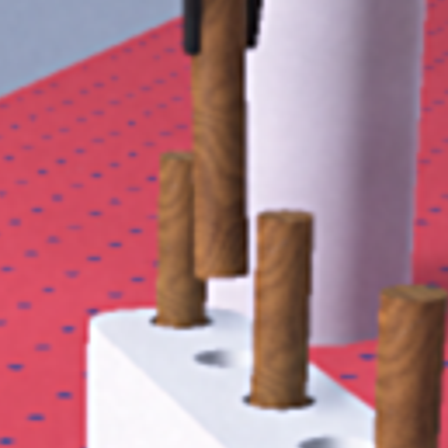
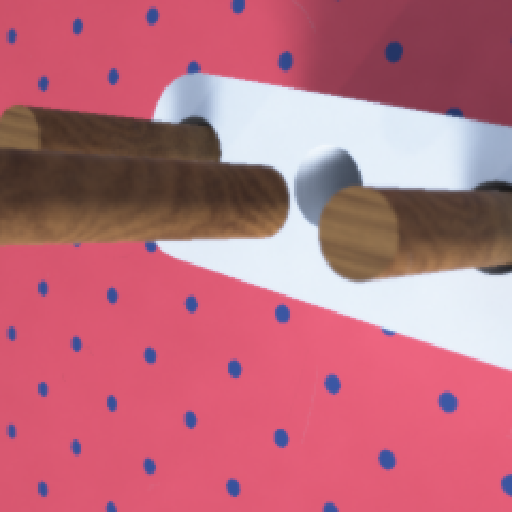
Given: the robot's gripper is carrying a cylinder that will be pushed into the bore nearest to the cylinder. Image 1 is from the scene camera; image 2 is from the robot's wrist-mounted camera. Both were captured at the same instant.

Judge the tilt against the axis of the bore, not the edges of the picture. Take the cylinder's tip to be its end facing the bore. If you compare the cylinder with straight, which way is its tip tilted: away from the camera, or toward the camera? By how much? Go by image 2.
Toward the camera, 6 degrees

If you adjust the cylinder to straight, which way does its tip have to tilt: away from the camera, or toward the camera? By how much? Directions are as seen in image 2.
Away from the camera, 6 degrees

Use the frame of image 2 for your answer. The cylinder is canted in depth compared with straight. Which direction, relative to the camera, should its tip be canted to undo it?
Away from the camera

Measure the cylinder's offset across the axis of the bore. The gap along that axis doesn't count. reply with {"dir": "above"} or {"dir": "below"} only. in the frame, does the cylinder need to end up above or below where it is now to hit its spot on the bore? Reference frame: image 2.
{"dir": "above"}

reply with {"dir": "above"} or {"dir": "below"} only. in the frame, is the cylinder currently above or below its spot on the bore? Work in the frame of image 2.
{"dir": "below"}

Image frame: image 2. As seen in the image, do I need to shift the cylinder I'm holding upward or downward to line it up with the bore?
upward

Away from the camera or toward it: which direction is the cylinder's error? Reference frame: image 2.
Toward the camera.
